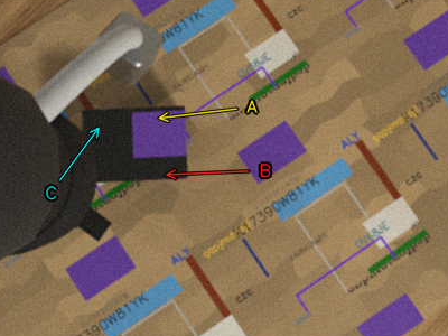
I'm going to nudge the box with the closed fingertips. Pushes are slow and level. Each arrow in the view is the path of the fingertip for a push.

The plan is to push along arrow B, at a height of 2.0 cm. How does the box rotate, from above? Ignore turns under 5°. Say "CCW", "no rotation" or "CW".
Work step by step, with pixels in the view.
The push goes from (248, 171) to (166, 174).
In the view, it goes mostly left.
The center of mass is at (136, 145).
The push's line passes below the center of mass.
Pushing left, below the center of mass, turns it clockwise.
Answer: CW
